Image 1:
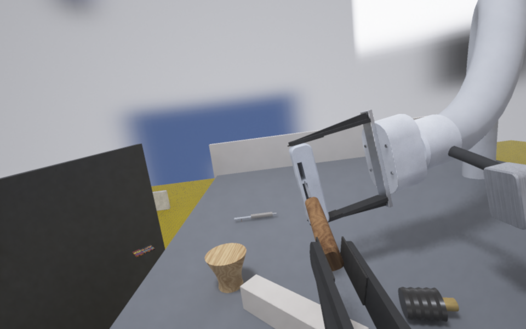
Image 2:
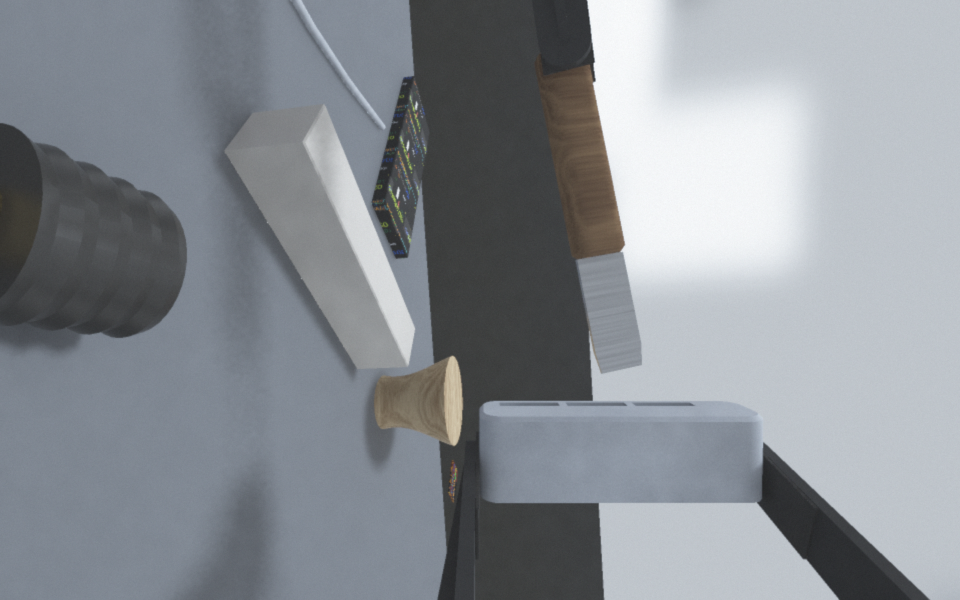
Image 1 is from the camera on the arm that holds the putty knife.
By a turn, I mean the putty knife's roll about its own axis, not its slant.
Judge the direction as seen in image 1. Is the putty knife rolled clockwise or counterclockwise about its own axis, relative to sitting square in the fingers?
Counterclockwise
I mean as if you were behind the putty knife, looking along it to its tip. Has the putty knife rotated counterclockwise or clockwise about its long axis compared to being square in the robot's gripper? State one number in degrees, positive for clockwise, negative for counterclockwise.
-25
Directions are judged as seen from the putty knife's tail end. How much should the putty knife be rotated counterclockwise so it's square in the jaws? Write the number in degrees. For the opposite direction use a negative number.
-25
